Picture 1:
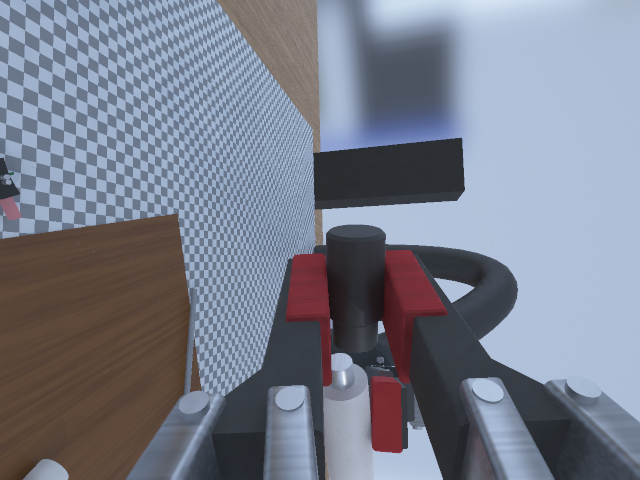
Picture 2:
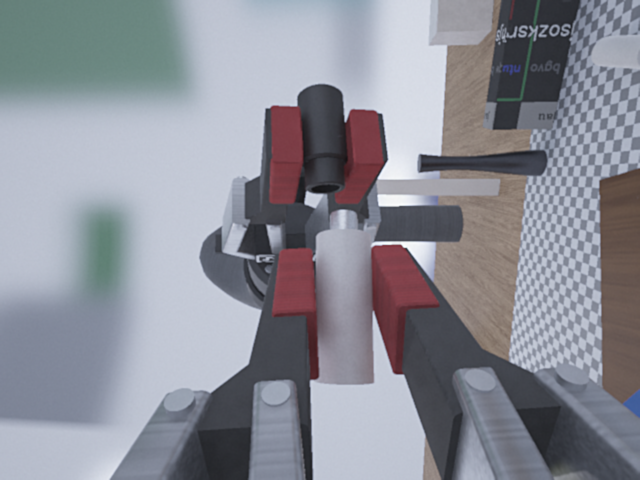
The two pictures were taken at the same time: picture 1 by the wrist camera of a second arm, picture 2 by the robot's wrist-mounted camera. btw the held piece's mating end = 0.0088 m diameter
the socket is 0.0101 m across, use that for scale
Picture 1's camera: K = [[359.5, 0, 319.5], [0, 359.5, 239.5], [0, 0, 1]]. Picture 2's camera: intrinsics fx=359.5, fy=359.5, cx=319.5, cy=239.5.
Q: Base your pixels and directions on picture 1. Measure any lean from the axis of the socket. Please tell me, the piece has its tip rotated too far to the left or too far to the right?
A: Too far to the left.
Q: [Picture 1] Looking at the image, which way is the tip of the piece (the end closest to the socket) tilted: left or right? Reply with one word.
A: left
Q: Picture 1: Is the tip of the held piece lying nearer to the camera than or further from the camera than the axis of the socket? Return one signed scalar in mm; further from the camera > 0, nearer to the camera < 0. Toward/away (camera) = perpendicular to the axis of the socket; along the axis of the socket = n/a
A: +4
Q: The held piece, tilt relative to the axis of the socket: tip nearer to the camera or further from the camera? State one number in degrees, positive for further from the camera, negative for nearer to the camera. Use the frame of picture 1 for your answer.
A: -6
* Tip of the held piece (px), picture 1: (339, 361)
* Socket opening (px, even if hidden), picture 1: (355, 340)
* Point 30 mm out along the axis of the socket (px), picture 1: (354, 421)
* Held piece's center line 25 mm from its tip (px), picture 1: (345, 418)
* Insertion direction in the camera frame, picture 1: [-0.02, -0.96, -0.27]
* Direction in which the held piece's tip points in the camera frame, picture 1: [-0.11, -0.92, -0.37]
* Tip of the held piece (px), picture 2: (343, 214)
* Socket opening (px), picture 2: (325, 189)
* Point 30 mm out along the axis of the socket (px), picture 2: (331, 277)
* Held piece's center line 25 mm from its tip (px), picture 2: (343, 290)
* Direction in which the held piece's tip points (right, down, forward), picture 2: [0.02, -0.96, 0.27]
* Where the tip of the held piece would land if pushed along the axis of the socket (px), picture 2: (341, 185)
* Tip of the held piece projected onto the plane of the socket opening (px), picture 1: (338, 334)
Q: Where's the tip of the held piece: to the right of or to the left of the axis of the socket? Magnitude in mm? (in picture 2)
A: 5 mm right
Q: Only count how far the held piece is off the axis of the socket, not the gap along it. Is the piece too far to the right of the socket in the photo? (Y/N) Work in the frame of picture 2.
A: Y
